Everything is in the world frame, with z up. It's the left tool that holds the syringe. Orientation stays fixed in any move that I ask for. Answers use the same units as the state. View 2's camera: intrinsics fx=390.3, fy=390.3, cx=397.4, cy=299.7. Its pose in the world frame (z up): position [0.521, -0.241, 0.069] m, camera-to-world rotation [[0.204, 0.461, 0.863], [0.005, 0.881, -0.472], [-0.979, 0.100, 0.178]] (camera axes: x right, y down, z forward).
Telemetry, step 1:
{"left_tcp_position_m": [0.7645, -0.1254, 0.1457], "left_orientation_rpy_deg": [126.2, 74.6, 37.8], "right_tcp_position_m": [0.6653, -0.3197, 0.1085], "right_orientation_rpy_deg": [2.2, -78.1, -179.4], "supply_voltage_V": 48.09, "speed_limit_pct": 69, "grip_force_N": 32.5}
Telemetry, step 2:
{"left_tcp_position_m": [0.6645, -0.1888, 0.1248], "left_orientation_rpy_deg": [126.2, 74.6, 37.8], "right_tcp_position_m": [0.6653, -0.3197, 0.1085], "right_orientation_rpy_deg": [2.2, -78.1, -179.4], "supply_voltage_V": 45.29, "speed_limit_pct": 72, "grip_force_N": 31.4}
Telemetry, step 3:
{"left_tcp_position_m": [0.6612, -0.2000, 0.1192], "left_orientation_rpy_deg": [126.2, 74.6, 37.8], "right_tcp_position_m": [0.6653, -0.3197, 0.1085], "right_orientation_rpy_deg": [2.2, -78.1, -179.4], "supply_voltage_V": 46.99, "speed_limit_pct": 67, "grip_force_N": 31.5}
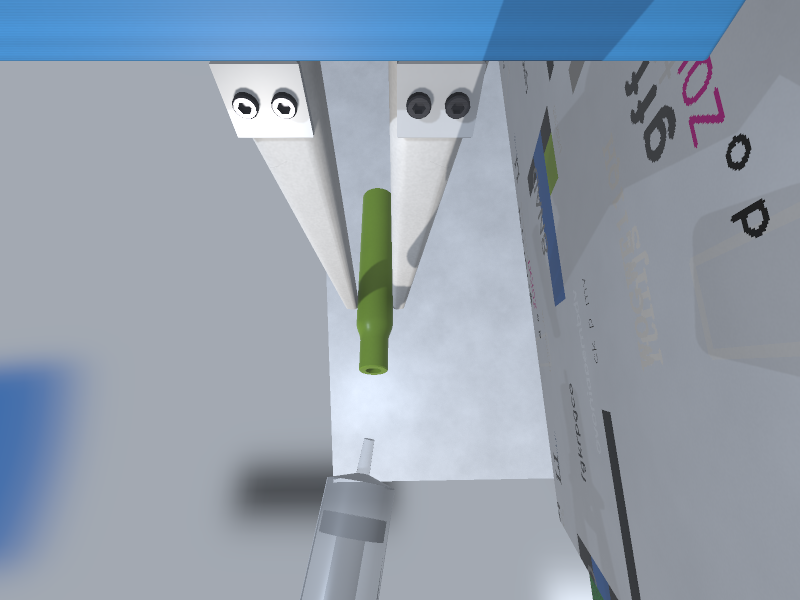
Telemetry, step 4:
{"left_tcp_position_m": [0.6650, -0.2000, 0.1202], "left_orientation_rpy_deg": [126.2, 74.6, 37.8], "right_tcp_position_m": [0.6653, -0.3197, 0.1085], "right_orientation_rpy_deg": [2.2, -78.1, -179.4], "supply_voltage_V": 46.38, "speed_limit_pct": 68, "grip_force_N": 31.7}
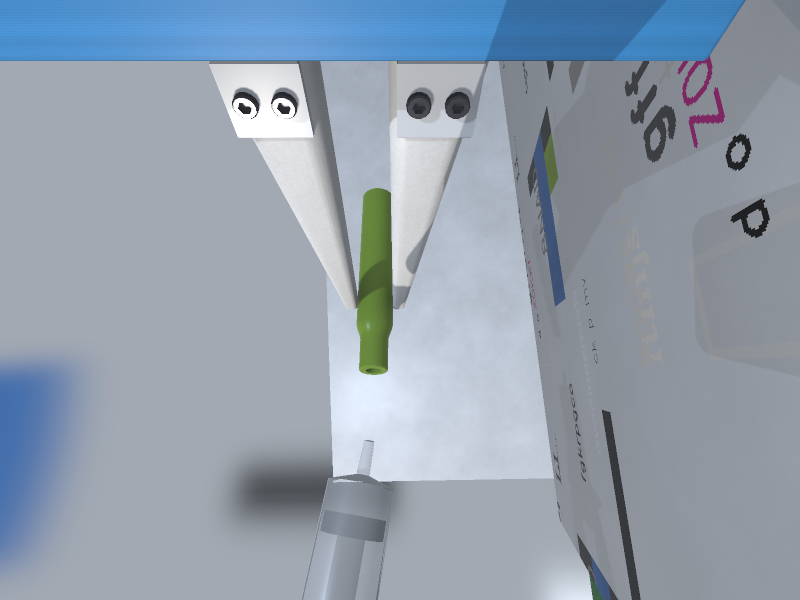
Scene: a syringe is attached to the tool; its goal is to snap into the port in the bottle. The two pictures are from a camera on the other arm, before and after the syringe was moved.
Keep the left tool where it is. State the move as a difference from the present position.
[0.0000, 0.0000, 0.0000]
